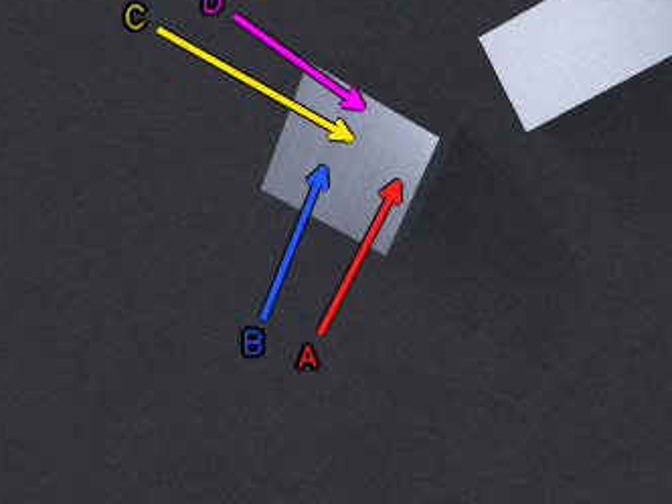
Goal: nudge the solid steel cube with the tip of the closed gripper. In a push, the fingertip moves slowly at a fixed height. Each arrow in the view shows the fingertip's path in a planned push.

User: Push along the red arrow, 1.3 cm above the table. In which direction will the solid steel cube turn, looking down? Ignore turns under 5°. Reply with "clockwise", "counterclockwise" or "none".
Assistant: counterclockwise
